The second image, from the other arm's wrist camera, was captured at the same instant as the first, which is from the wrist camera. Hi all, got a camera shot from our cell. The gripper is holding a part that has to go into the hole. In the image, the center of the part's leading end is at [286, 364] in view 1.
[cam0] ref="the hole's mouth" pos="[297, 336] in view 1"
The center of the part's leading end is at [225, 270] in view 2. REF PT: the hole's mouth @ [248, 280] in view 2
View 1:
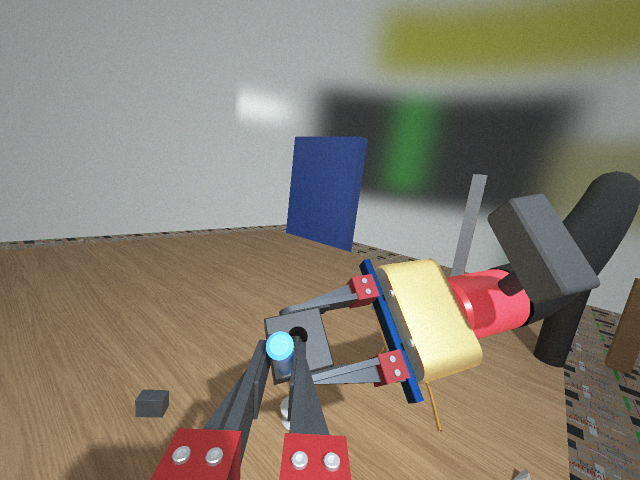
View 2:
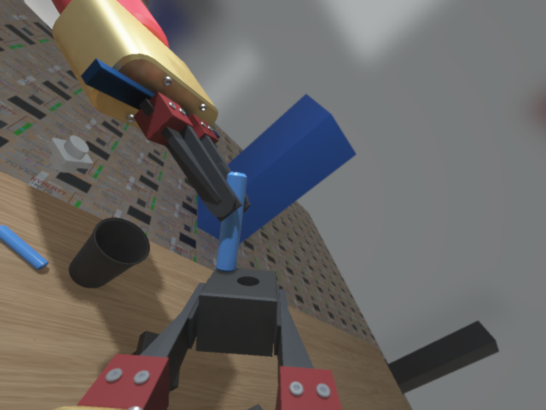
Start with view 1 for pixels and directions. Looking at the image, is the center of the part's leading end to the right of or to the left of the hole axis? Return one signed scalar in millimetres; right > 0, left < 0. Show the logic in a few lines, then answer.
Leading end at [286, 364], hole at [297, 336]
Gap along the axis ≈ 0.9 mm
Pushed straight in, it lands at [286, 364]
Its miss has a component of 10.5 px left
Scale that way ≈ 1.73 px/mm
Offset = 10.5 / 1.73 = 6.1 mm
So: -6.1
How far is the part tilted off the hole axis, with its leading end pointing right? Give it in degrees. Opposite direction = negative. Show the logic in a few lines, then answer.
Leading end at [286, 364]
50 mm back along its center line: [280, 346]
If it were straight, that would be at [292, 348]
The difference has a component of 12.4 px left
At about 2.45 px/mm, that's 12.4 / 2.45 = 5.1 mm
Its back end leans asin(5.1 / 50) = 6° that way, so its leading end points right
So: 6
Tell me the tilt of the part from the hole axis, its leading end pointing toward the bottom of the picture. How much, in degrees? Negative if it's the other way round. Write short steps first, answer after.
Leading end at [286, 364]
50 mm back along its center line: [280, 346]
If it were straight, that would be at [292, 348]
The difference has a component of 1.2 px toward the top of the picture
At about 2.57 px/mm, that's 1.2 / 2.57 = 0.5 mm
Its back end leans asin(0.5 / 50) = 1° that way, so its leading end points toward the bottom of the picture
So: 1
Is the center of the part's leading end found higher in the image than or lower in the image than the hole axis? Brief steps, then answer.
Leading end at [286, 364], hole at [297, 336]
Gap along the axis ≈ 0.9 mm
Pushed straight in, it lands at [286, 364]
Its miss has a component of 28.7 px toward the bottom of the picture
Scale that way ≈ 1.83 px/mm
Offset = 28.7 / 1.83 = 15.7 mm
So: Lower
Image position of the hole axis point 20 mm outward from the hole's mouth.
[301, 328]
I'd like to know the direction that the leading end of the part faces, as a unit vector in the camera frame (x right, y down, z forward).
[-0.05, 0.52, 0.85]
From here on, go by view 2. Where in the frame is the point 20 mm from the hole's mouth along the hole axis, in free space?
[251, 243]
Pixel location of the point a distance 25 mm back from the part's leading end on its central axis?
[231, 225]
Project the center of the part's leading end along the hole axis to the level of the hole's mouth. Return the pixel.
[225, 271]
